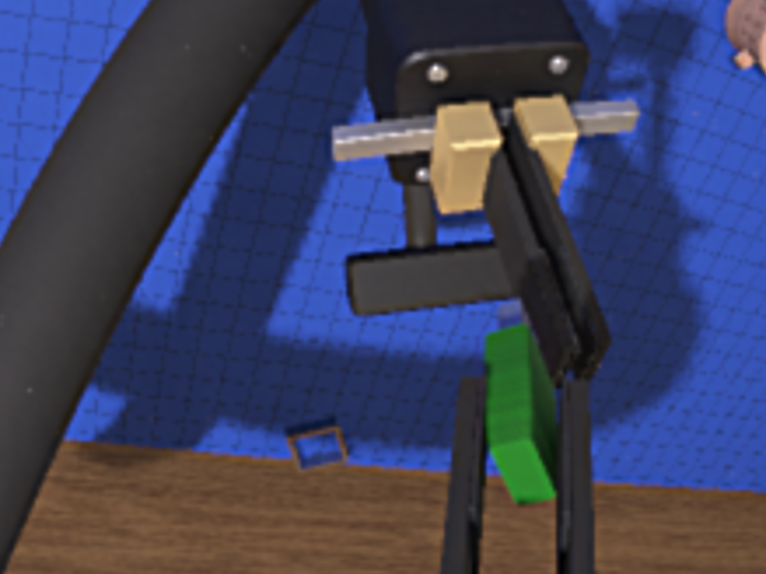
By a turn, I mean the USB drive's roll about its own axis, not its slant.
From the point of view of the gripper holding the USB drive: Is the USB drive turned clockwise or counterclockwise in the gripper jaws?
Counterclockwise
